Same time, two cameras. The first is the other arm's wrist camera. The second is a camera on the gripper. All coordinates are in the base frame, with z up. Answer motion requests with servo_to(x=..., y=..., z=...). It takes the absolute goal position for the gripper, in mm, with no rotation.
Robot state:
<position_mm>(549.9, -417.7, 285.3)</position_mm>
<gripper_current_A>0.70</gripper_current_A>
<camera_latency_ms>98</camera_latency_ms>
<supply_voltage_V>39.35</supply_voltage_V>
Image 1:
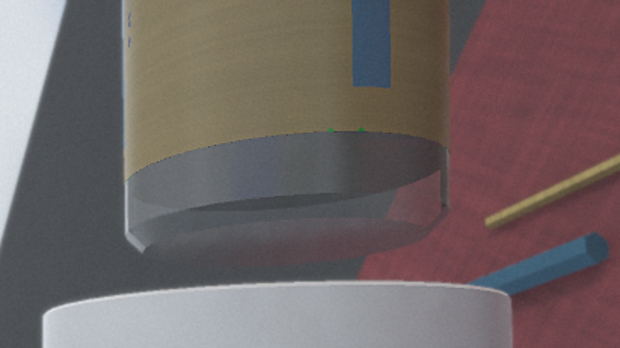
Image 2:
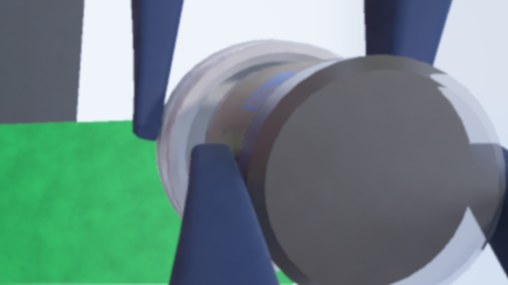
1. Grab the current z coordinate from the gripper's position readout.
285.3
